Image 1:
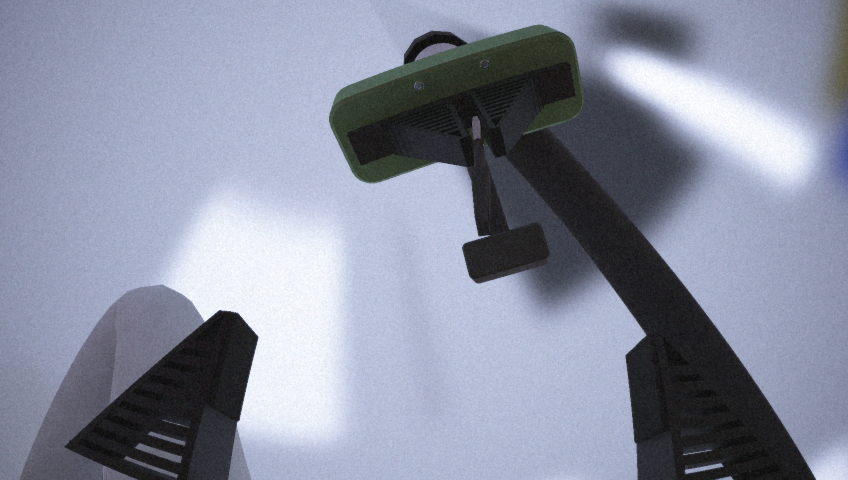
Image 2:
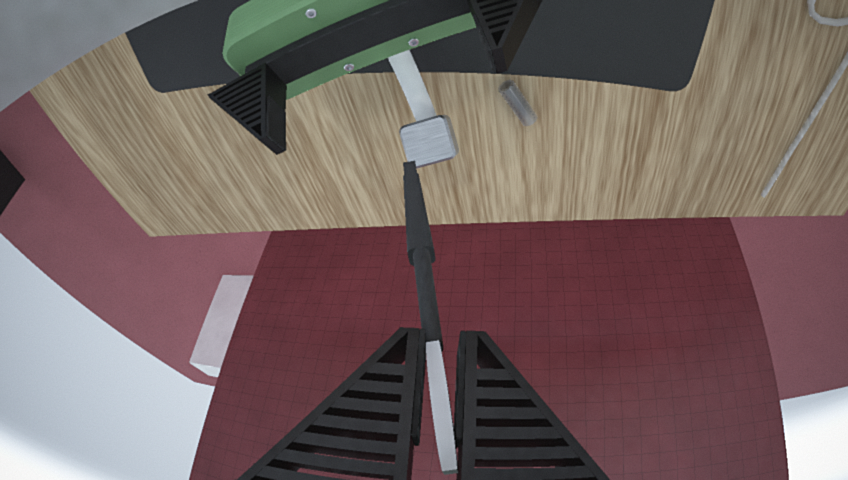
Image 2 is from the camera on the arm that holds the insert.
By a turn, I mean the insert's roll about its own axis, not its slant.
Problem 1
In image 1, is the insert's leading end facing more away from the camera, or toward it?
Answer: Toward

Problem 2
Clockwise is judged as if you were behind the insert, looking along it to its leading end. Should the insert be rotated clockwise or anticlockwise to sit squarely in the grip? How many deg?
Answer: Clockwise, 5 degrees

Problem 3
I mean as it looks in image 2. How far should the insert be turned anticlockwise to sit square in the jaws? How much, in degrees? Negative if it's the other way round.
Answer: -5
